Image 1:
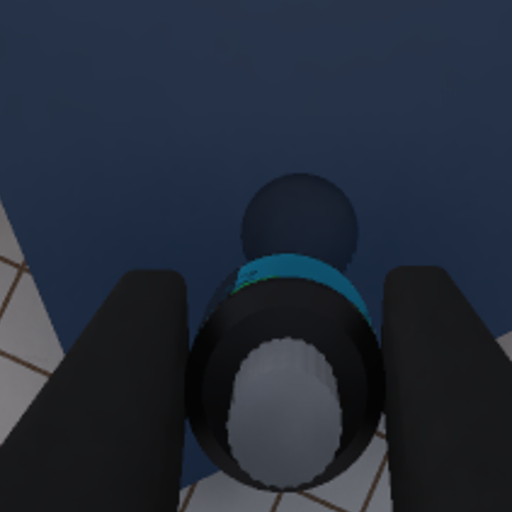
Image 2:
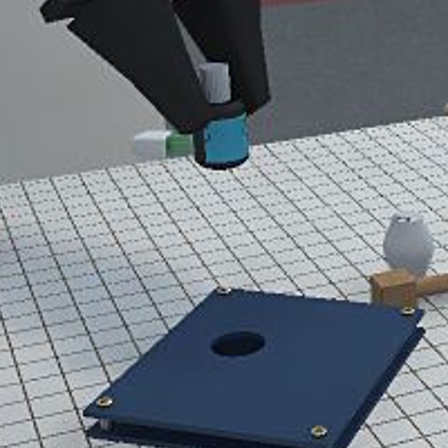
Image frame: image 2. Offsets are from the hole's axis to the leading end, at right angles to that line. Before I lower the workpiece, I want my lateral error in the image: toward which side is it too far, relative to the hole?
The right.
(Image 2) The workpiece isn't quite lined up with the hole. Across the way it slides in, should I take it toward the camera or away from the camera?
toward
